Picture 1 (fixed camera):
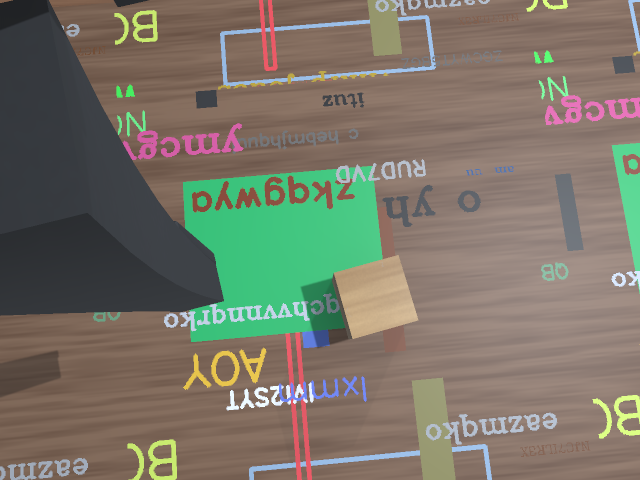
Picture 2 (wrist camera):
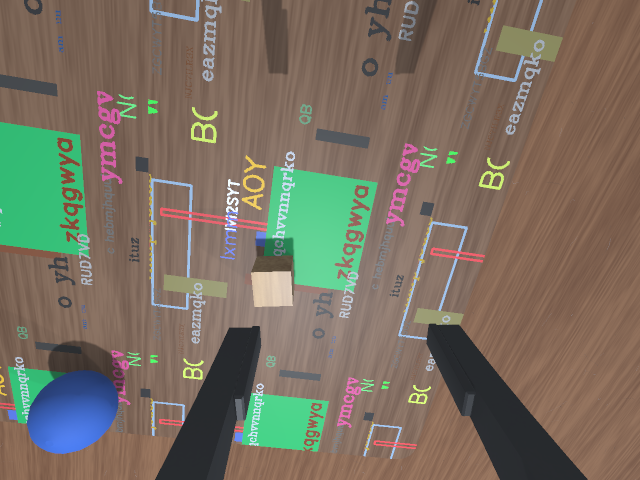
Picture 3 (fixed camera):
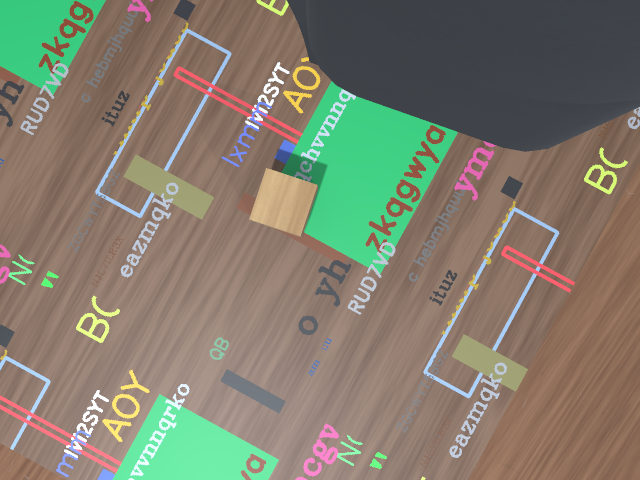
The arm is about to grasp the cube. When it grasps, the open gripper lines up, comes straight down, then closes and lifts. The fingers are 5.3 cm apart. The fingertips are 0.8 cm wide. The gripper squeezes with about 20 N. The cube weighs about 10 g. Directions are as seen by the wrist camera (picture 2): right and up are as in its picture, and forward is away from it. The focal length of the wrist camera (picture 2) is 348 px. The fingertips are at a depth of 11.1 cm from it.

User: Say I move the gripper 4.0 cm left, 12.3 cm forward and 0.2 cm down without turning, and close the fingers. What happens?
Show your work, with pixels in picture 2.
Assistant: Open fingertips: (233, 288) and (312, 287)
Their height above the table: 2.1 cm
Way in: clear.
The fingers overlap it by 0.5 cm from their tips.
Width at the pads: 2.5 cm
Once gripped, the pads press on it head-on.
Weight: about 10 g
Center of mass: (274, 280), 0.2 cm horizontally from the middle of where it's gripped
The pads can hold that.
Answer: It's held firmly, and lifts cleanly.
